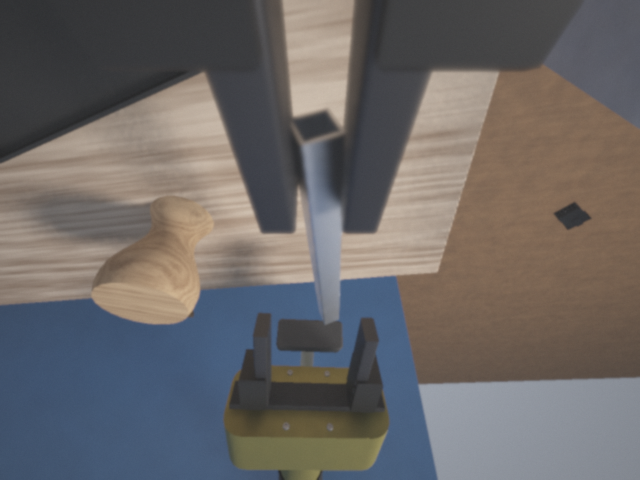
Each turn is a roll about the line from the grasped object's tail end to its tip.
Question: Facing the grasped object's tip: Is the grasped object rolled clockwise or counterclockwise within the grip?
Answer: clockwise
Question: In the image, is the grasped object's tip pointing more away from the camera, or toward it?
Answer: away
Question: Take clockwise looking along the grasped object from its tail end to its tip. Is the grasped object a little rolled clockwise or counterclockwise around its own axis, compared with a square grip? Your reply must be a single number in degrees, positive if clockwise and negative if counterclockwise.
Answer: -21
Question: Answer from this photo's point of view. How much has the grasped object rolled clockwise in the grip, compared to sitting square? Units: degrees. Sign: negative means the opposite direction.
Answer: -21
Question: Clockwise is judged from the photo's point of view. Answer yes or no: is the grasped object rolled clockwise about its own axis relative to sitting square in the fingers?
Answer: no
